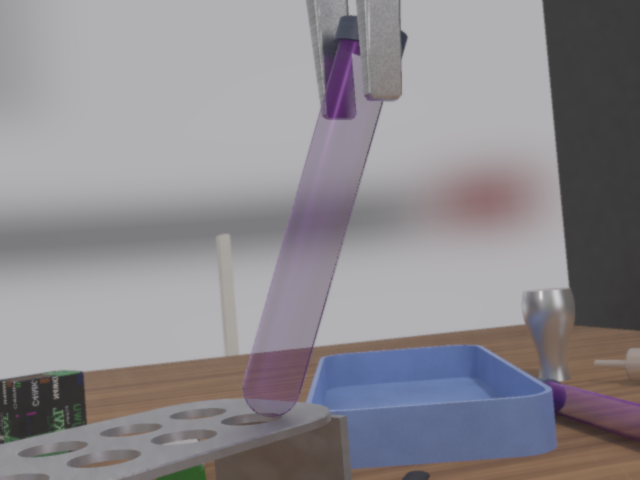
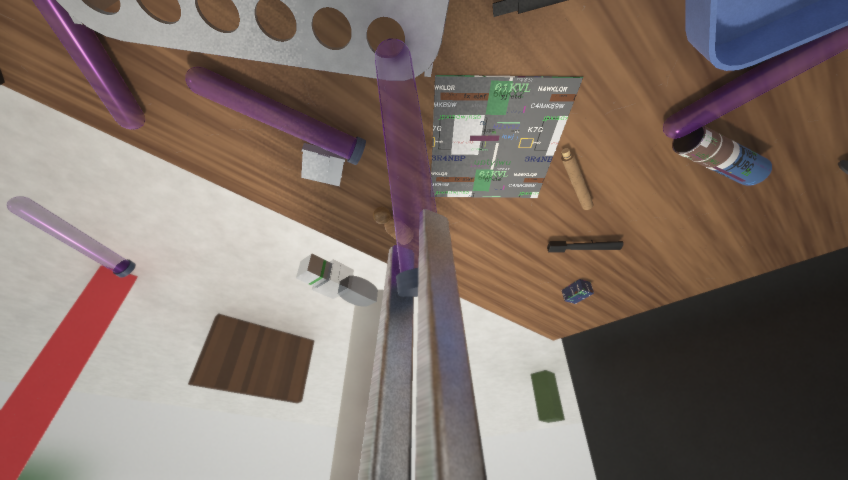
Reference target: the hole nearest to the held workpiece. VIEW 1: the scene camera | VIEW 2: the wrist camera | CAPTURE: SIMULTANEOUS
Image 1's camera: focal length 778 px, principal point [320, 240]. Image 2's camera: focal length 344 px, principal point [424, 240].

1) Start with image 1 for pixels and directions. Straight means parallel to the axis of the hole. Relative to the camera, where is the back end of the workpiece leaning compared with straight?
Toward the camera

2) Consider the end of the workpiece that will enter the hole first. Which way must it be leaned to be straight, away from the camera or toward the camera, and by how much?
Toward the camera, 6°

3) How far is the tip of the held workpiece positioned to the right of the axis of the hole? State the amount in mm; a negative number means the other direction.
3

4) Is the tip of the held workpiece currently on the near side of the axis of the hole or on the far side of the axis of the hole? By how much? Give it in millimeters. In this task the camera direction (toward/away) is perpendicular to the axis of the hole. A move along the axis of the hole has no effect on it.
0 mm

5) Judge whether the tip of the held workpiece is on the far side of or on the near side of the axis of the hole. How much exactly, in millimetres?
0 mm

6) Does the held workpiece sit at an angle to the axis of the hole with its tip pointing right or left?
Left

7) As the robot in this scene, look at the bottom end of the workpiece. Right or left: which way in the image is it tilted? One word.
left

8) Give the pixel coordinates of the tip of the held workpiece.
[263, 414]

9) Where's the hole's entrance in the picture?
[251, 418]

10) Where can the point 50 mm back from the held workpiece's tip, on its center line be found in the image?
[315, 232]

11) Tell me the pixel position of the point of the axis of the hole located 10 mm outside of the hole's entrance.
[248, 380]

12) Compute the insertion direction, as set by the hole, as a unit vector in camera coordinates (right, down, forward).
[0.08, 1.00, -0.04]

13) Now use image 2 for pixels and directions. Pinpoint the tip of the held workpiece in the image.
[391, 45]

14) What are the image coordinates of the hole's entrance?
[385, 38]

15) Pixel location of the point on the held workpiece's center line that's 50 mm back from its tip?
[405, 146]

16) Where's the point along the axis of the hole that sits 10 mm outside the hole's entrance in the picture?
[384, 49]

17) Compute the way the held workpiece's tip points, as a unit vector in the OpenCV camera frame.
[-0.14, -0.94, 0.31]

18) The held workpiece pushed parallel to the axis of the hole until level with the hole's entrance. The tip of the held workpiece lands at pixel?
[391, 44]

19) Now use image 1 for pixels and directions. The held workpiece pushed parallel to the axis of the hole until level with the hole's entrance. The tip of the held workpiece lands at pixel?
[264, 417]

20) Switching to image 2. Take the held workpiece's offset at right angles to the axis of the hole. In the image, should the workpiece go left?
Yes

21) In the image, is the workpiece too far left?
No

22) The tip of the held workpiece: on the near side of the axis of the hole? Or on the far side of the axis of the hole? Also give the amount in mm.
Far side, 2 mm

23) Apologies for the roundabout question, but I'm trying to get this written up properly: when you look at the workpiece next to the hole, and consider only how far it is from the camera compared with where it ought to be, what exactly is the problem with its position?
It's too far from the camera
